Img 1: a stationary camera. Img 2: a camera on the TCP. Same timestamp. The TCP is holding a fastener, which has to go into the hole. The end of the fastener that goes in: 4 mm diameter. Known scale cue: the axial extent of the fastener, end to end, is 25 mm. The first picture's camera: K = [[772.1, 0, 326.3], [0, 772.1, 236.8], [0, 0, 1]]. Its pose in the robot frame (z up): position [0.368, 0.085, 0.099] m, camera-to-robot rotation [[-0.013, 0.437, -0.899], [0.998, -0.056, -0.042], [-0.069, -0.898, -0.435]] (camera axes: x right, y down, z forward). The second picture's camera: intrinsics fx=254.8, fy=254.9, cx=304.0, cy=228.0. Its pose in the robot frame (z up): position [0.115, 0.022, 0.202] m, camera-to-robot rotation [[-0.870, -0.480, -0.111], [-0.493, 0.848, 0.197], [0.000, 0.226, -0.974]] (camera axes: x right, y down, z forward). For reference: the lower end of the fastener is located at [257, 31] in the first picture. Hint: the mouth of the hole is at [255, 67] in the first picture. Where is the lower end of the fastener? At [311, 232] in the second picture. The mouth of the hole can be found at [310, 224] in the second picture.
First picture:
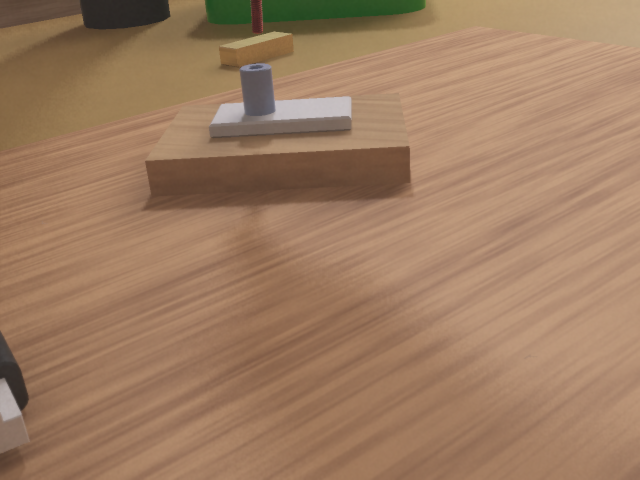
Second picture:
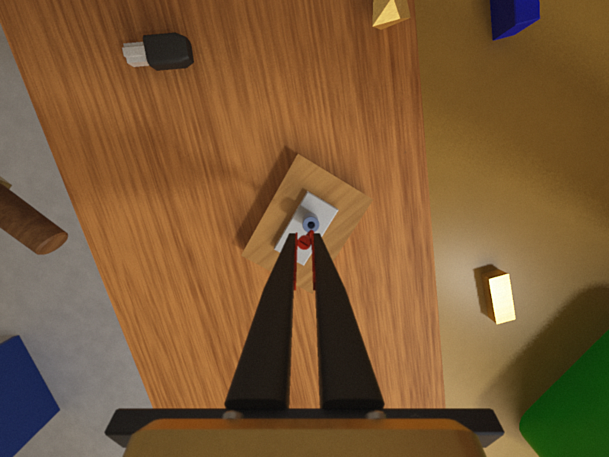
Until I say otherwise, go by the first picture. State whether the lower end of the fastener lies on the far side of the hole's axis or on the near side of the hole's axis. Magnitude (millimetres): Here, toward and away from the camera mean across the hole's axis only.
1.0 mm to the far side

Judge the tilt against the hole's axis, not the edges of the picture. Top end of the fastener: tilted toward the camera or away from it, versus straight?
Toward

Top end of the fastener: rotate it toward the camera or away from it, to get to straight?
Away

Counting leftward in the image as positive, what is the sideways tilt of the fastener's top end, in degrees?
-3°

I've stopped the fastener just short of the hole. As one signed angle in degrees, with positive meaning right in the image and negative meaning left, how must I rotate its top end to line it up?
-3°

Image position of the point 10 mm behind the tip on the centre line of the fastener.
[256, 3]

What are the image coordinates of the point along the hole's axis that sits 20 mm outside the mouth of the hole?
[249, 9]

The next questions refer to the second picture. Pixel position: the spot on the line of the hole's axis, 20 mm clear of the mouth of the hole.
[311, 232]

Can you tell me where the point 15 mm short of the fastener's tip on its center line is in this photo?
[307, 238]

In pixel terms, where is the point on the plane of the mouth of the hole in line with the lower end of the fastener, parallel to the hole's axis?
[310, 228]

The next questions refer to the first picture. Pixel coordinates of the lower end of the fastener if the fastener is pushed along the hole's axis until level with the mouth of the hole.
[261, 66]

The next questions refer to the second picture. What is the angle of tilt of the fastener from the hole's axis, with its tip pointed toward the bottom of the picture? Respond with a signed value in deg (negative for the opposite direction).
1
